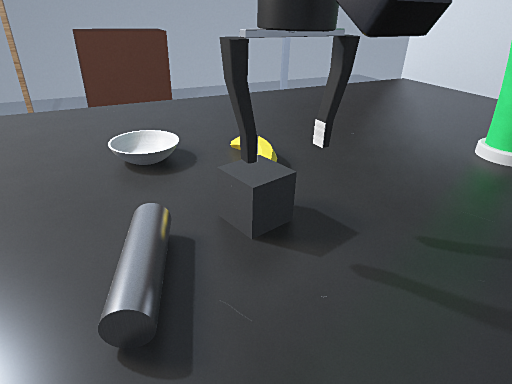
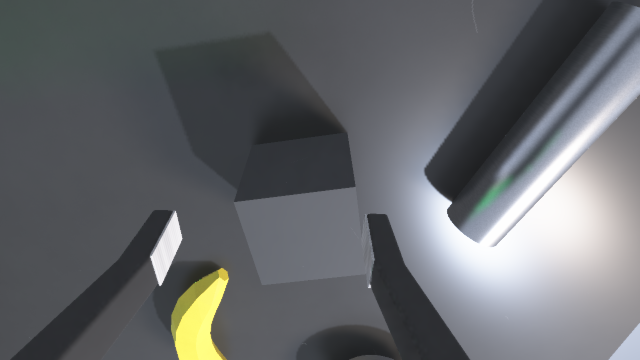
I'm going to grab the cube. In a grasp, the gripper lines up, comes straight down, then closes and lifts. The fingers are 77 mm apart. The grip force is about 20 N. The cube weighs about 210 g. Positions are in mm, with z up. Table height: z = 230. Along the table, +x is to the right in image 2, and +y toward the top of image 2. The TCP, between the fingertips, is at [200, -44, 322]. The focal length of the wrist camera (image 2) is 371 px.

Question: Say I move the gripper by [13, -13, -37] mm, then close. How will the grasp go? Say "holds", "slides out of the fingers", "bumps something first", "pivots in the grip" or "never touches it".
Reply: holds

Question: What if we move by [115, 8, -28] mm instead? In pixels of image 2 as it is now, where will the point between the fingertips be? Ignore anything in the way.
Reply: [520, 173]

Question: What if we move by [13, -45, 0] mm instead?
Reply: [305, 297]

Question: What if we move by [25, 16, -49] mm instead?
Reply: [328, 139]

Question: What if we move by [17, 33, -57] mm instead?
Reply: [311, 102]

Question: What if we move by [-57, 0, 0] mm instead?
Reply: [135, 227]

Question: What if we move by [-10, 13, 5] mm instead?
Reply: [241, 209]
